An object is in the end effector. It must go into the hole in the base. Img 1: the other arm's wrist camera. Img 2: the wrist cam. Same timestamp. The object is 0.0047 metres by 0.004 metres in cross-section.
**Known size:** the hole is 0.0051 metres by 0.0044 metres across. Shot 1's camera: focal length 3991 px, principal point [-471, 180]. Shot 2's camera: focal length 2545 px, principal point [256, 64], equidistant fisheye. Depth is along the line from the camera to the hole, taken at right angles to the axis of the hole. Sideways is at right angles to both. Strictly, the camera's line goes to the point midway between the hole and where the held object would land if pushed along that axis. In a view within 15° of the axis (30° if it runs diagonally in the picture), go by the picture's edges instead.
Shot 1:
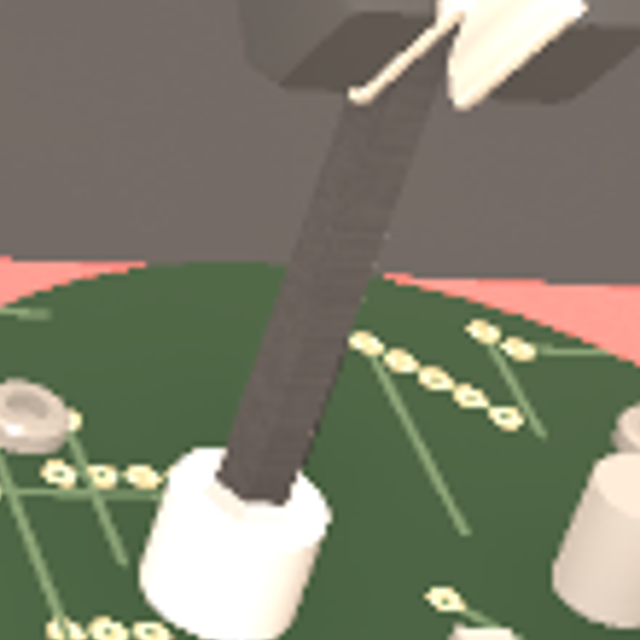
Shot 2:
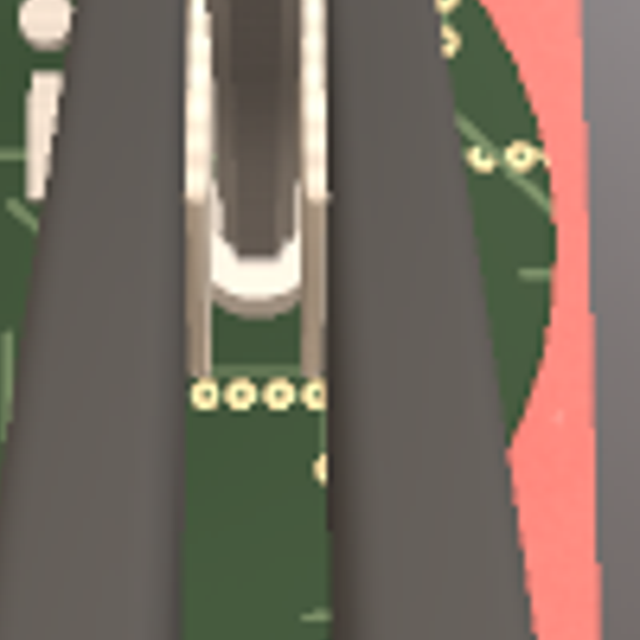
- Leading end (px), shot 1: [254, 483]
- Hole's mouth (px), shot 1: [249, 498]
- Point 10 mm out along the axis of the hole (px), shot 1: [300, 351]
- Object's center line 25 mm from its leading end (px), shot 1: [389, 100]
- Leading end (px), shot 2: [257, 230]
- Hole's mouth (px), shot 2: [257, 233]
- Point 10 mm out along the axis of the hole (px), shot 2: [257, 196]
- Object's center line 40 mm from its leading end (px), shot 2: [255, 47]
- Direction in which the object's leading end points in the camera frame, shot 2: [0.00, 0.29, 0.96]
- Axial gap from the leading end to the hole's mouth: 1 mm
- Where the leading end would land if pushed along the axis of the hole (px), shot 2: [257, 233]
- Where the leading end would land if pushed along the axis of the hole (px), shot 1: [249, 497]

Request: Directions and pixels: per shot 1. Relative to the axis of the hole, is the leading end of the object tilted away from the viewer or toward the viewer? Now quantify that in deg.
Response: 0.0°
